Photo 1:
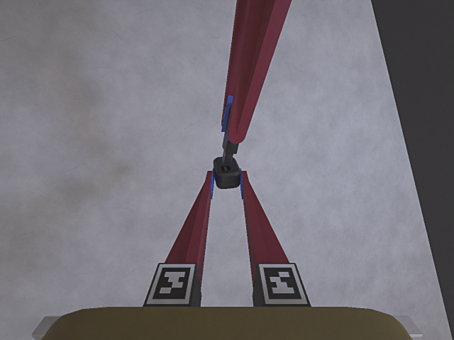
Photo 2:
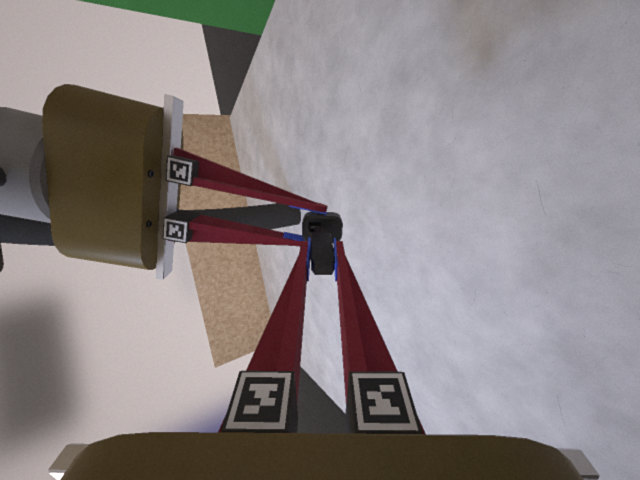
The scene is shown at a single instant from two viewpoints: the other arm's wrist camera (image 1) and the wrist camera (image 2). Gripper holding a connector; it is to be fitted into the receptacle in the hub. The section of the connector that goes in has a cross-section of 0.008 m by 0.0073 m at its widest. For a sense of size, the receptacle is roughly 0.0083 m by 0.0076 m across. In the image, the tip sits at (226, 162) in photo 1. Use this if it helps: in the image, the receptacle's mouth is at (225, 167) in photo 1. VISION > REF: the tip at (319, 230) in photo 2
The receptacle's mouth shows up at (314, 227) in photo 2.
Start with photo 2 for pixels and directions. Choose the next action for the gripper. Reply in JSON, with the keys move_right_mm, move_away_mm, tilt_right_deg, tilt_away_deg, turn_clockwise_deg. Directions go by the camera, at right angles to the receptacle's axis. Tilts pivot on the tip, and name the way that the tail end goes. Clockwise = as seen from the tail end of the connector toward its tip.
{"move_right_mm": -3.8, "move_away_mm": -1.5, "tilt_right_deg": -3, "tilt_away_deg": -10, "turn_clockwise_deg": 1}
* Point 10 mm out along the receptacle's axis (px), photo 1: (225, 158)
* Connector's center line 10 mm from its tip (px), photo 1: (228, 152)
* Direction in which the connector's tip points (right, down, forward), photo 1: [-0.18, 0.86, 0.48]
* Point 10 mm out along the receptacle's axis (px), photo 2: (314, 231)
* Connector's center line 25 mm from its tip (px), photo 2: (321, 247)
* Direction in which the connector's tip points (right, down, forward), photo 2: [-0.05, -0.49, 0.87]
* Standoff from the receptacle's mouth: 3 mm
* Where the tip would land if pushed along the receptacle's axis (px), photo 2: (319, 229)
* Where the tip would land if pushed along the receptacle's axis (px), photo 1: (226, 165)
